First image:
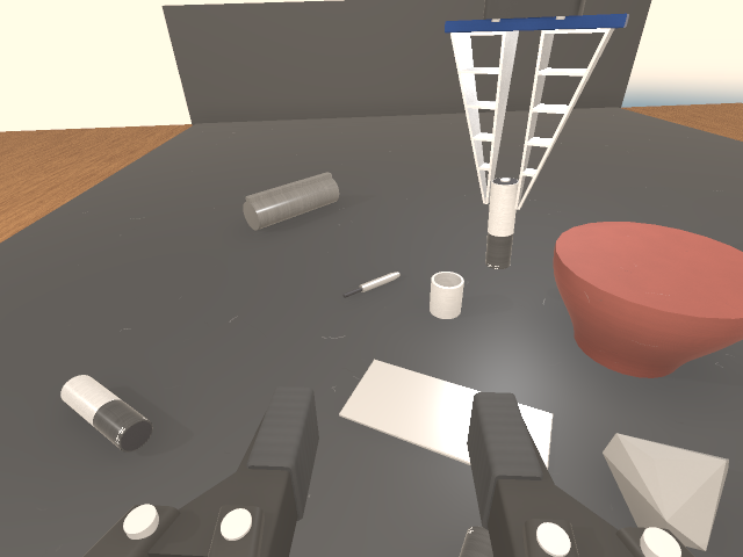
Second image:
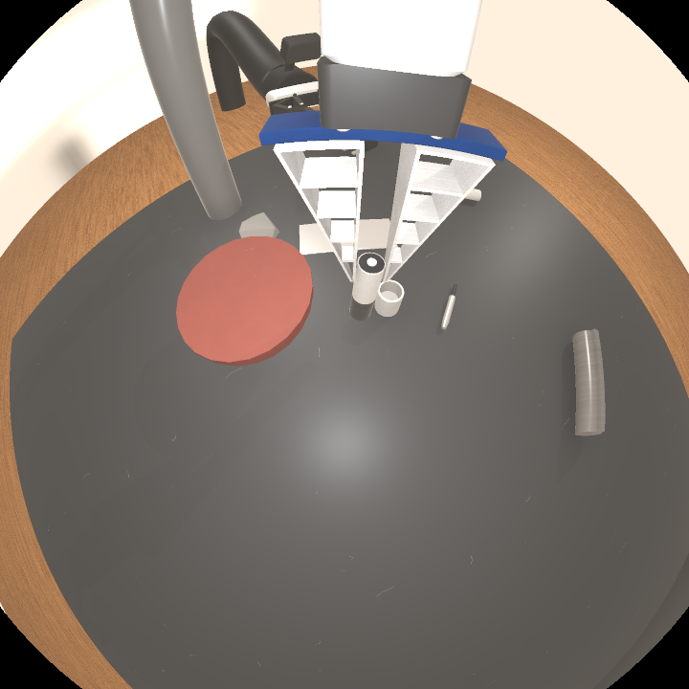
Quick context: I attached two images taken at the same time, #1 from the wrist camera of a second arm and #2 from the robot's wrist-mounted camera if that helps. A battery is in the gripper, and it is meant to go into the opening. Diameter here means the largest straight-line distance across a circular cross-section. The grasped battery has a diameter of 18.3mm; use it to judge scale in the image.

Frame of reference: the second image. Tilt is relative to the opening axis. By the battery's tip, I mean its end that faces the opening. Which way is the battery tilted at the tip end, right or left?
Left
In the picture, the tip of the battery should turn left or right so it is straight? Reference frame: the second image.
right
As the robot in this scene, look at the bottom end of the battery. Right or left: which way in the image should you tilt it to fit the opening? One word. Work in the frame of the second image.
right
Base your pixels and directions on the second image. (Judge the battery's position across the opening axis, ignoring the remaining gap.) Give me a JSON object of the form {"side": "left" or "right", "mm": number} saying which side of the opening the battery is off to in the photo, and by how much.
{"side": "left", "mm": 23.0}
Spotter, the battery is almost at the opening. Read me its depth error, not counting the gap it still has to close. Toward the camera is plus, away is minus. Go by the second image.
+32.3 mm
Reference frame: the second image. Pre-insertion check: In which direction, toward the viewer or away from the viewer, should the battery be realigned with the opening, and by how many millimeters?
Away from the viewer, 32.3 mm
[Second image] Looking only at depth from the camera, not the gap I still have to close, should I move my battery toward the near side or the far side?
Toward the far side.
